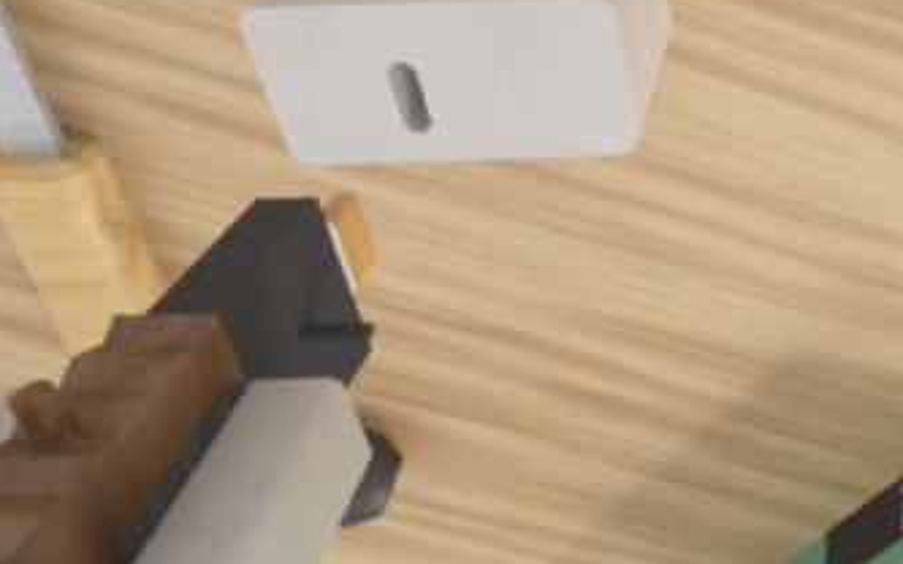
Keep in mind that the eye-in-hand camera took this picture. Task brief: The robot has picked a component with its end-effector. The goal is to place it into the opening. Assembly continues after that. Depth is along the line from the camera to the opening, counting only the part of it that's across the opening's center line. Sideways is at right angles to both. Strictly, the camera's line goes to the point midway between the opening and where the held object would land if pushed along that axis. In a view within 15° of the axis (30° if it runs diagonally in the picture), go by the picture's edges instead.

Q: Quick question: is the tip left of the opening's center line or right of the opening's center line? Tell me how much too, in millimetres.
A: 4.0 mm right
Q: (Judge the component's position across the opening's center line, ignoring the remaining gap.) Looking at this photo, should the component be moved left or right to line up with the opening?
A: It should be moved left.
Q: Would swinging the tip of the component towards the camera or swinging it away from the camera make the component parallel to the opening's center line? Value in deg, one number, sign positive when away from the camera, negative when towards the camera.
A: -1
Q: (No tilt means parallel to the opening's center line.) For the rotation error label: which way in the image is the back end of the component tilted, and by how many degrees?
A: Left, 4°
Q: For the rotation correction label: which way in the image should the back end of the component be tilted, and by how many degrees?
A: Right, 4°
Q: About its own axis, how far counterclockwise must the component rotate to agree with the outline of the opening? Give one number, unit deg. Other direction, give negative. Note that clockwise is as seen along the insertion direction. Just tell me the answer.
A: -1
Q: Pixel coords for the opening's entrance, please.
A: (408, 99)
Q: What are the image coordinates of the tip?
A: (355, 227)
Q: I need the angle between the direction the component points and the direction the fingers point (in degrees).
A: 4
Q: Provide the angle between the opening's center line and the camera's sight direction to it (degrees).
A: 42
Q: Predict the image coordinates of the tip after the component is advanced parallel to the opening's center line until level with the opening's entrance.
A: (435, 102)
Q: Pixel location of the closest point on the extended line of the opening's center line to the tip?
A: (323, 223)
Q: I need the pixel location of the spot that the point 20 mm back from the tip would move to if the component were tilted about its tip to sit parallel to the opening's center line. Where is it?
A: (281, 342)
